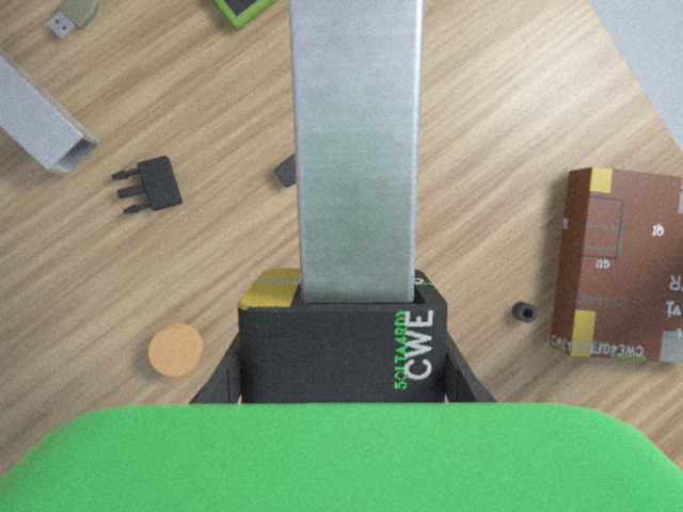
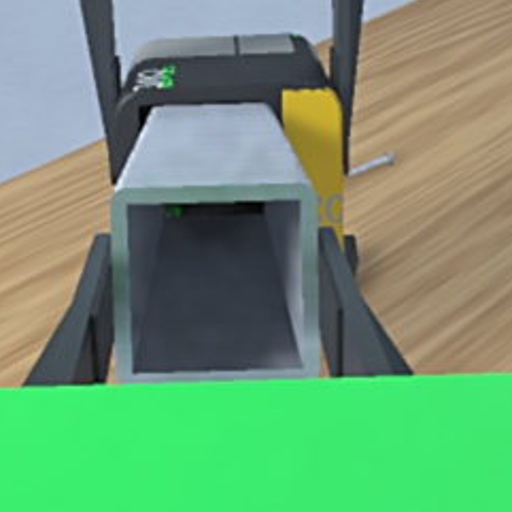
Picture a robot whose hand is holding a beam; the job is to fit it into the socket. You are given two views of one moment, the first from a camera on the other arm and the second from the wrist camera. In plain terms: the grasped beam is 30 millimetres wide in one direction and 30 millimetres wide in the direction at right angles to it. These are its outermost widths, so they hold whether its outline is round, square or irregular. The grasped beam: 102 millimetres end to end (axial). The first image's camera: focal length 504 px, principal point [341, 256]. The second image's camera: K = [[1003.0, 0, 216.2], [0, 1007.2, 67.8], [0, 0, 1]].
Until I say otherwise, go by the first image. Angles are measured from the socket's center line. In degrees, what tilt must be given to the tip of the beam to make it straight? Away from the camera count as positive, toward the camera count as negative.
-9°
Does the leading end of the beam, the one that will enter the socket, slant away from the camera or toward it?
away
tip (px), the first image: [356, 281]
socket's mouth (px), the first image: [365, 290]
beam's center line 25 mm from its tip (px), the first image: [356, 196]
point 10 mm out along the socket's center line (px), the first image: [365, 256]
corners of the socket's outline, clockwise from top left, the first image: [315, 279], [410, 278], [426, 303], [309, 304]
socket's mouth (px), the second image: [202, 162]
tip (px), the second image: [212, 165]
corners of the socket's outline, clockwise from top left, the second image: [137, 105], [262, 99], [266, 217], [145, 222]
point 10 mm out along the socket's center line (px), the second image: [202, 175]
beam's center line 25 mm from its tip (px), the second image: [213, 184]
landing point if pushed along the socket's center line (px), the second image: [212, 161]
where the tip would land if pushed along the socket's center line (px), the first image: [356, 290]
